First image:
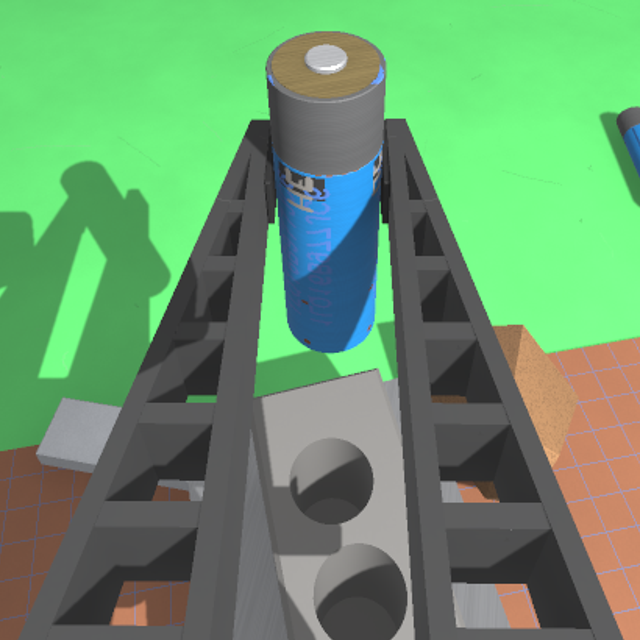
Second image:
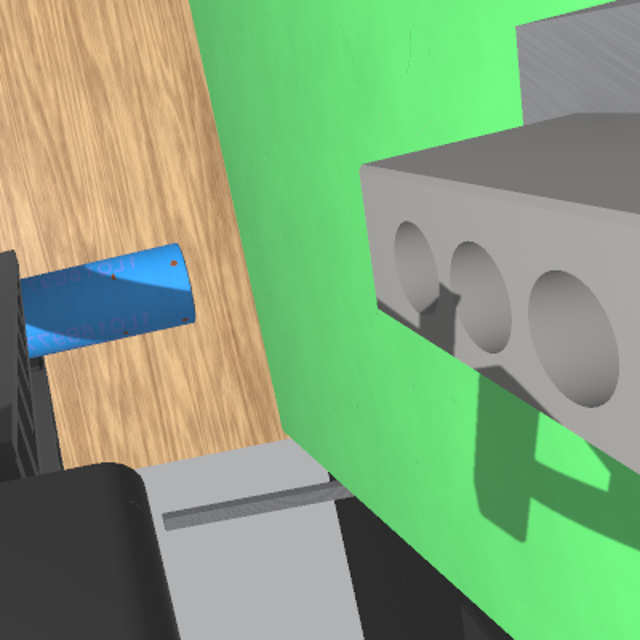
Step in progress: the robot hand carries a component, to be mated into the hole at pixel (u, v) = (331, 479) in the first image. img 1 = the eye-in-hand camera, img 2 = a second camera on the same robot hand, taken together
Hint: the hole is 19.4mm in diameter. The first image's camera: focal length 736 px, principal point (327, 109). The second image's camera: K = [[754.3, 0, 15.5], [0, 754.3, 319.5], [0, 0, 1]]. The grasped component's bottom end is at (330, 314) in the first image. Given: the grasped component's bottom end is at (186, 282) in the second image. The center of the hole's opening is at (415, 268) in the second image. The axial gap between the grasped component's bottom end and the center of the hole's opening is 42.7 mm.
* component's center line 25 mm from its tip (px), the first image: (329, 236)
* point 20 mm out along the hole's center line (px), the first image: (330, 437)
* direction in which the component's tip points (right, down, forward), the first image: [0.01, 0.77, 0.64]
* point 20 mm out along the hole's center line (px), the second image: (313, 291)
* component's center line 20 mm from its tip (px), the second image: (98, 302)
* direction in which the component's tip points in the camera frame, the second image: [0.97, -0.22, -0.13]
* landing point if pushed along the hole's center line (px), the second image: (383, 237)
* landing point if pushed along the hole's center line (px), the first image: (332, 416)
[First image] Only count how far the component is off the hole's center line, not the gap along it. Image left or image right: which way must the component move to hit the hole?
Image left
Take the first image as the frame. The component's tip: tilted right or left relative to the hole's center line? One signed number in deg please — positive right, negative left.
0
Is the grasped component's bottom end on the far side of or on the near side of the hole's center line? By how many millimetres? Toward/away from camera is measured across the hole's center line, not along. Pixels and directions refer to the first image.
14.9 mm to the far side
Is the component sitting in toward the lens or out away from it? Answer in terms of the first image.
out
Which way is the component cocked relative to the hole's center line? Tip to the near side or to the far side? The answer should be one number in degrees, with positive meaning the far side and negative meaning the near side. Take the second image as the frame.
0
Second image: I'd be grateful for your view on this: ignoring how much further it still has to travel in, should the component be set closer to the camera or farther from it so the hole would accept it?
closer
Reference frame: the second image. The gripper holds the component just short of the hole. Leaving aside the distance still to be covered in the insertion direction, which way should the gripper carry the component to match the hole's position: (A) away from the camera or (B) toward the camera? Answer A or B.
B
